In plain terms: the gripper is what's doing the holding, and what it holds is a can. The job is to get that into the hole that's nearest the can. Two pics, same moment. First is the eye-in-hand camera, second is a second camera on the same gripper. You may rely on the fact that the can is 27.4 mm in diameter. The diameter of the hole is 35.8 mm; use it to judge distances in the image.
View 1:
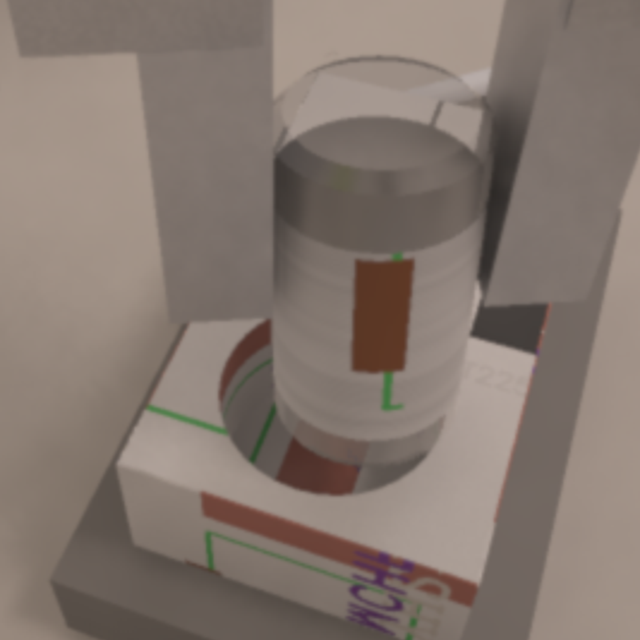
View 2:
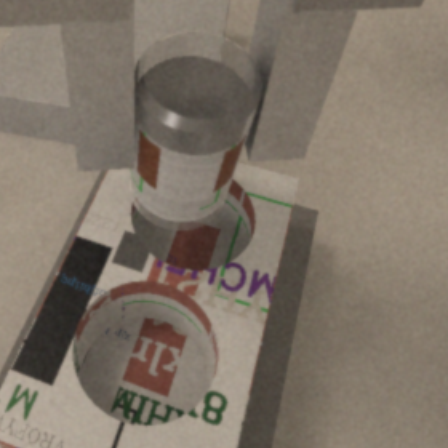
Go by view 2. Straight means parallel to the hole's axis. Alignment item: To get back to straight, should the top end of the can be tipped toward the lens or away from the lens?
The top end should be tipped 7° away from the lens.

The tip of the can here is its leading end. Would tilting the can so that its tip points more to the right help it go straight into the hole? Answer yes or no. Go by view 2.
yes

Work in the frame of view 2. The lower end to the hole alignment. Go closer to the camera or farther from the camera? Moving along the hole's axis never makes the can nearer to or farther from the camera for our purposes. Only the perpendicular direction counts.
closer

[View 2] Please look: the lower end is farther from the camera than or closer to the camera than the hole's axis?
farther
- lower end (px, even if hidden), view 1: (365, 400)
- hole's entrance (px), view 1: (332, 393)
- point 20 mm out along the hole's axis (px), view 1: (338, 316)
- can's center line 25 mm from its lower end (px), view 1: (371, 280)
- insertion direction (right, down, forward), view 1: [0.01, 0.63, 0.77]
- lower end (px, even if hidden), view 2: (177, 189)
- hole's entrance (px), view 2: (192, 213)
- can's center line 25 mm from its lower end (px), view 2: (185, 143)
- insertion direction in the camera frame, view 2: [0.01, 0.63, 0.77]
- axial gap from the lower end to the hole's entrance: 5.4 mm
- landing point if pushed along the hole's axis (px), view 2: (176, 199)
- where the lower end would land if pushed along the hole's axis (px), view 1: (363, 419)
